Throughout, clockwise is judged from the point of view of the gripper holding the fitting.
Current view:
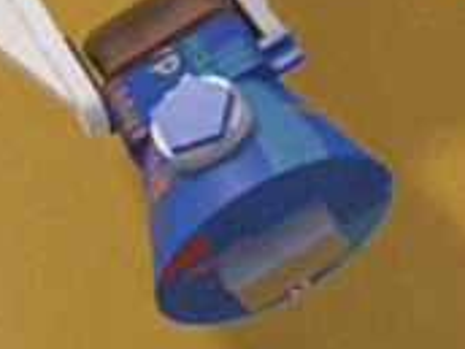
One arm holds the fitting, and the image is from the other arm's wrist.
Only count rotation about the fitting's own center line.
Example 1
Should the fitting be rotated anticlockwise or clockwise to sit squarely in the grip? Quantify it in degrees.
19° anticlockwise
